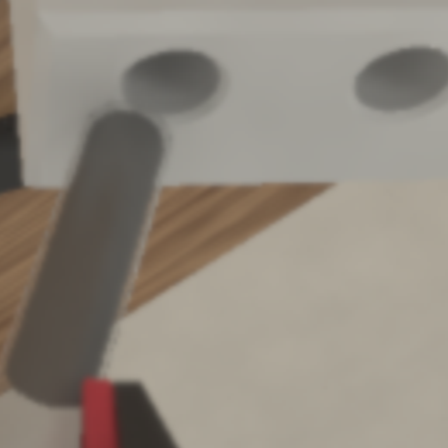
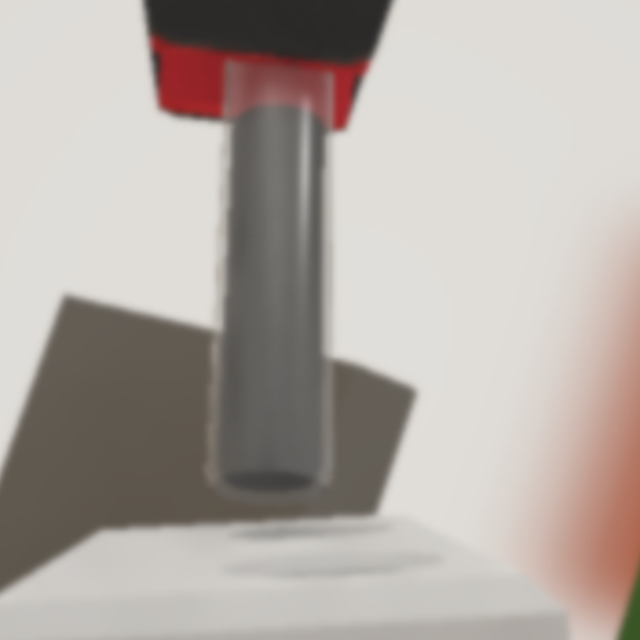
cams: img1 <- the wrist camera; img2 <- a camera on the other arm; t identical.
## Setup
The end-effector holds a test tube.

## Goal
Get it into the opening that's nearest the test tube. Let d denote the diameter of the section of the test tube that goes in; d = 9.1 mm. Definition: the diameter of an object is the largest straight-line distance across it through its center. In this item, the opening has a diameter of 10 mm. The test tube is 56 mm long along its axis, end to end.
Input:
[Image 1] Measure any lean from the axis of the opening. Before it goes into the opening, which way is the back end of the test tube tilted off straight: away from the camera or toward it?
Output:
The back end is tilted 9° toward the camera.
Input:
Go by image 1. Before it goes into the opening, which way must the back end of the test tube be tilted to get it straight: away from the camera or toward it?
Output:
The back end must be tilted 9° away from the camera.
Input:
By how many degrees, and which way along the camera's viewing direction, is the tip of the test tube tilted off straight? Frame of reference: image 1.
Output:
9° away from the camera
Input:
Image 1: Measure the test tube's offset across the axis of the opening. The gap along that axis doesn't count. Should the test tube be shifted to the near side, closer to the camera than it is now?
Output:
Yes
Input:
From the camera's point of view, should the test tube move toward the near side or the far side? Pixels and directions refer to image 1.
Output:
Toward the near side.
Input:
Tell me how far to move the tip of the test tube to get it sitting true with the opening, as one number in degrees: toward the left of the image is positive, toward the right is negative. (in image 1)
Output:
18°
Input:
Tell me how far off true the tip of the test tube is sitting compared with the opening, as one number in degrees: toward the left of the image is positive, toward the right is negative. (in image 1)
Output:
-18°
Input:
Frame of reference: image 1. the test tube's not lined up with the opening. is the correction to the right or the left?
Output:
to the right
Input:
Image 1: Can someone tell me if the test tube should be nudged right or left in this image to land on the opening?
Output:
It should be nudged right.
